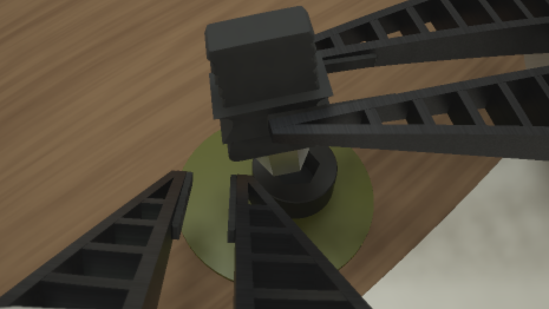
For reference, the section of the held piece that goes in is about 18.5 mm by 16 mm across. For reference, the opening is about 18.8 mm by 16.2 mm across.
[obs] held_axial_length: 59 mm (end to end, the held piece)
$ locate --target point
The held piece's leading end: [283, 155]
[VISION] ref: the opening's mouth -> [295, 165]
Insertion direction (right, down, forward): [0.01, 0.54, 0.84]
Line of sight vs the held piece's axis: 34°
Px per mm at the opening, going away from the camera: 2.3
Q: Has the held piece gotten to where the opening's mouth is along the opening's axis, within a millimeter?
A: No
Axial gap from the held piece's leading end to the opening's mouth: 12.1 mm
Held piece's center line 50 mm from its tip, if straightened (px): [289, 49]
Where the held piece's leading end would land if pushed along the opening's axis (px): [282, 174]
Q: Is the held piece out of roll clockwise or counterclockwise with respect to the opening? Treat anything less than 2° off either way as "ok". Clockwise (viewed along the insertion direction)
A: Counterclockwise
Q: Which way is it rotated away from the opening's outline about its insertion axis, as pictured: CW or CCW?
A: CCW
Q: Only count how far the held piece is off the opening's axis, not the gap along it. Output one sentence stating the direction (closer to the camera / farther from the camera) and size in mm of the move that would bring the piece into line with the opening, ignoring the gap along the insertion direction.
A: Move it 4.4 mm farther from the camera.
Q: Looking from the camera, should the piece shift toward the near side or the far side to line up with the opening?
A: Far side
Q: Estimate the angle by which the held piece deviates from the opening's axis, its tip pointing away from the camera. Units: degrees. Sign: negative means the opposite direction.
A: +1
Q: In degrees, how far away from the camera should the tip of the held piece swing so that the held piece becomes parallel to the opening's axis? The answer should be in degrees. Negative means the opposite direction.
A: -1
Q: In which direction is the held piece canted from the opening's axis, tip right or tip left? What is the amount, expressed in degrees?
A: Right, 8°
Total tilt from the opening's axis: 8°
